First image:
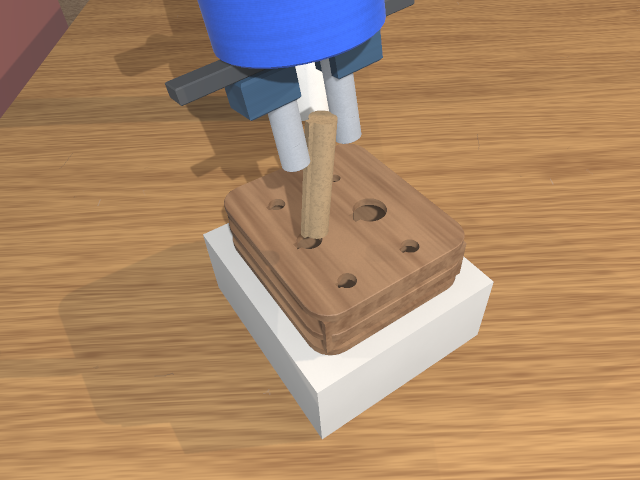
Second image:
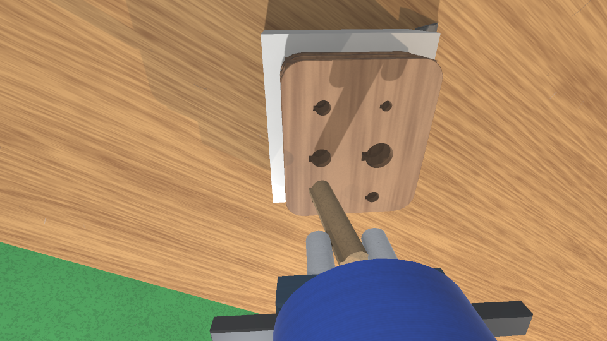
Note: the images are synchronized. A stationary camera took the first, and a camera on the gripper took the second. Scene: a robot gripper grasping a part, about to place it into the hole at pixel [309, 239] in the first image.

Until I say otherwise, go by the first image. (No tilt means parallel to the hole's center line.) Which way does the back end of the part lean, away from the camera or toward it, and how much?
Away from the camera, 4 degrees.

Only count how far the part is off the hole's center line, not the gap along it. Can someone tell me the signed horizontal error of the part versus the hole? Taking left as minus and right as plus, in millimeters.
+3.6 mm

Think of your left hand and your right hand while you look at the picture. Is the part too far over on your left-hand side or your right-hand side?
It's too far over on the right-hand side.

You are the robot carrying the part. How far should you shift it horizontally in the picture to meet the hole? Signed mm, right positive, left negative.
-3.6 mm

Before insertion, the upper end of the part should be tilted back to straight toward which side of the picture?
Left

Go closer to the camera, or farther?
Farther.

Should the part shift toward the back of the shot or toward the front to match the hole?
Toward the back
